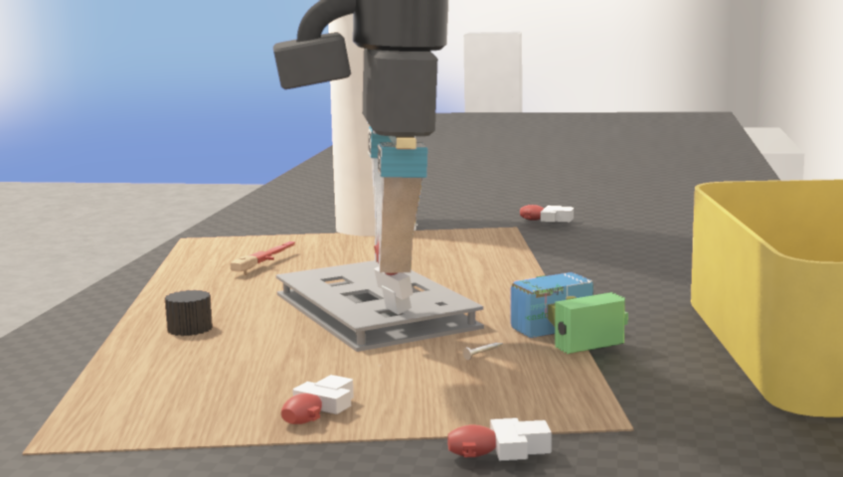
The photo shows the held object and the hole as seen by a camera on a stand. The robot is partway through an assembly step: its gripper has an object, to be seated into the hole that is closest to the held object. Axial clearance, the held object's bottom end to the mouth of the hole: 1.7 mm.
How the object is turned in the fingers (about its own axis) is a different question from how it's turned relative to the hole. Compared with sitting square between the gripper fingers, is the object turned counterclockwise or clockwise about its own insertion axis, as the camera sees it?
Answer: Counterclockwise
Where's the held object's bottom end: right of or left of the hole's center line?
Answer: right
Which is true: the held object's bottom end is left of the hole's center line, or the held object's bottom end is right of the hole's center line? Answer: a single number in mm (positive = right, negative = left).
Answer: +6
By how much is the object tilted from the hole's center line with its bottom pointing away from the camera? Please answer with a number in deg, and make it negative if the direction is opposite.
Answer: +10
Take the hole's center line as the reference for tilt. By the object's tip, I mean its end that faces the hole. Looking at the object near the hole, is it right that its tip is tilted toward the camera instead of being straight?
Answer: No
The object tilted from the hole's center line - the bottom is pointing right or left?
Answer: right
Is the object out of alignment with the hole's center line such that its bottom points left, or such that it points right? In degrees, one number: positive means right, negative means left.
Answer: +8
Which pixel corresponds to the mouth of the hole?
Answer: (389, 312)
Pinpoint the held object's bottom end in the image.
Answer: (398, 308)
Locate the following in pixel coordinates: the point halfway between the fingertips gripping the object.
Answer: (392, 266)
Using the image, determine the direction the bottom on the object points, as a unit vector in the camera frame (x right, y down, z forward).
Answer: [0.16, 0.90, 0.40]
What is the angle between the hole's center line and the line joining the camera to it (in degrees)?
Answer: 73°
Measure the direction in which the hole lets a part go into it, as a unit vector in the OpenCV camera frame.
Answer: [0.02, 0.97, 0.23]
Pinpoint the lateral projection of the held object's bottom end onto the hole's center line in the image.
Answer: (389, 309)
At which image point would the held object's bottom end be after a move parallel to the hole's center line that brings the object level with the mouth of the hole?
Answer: (398, 310)
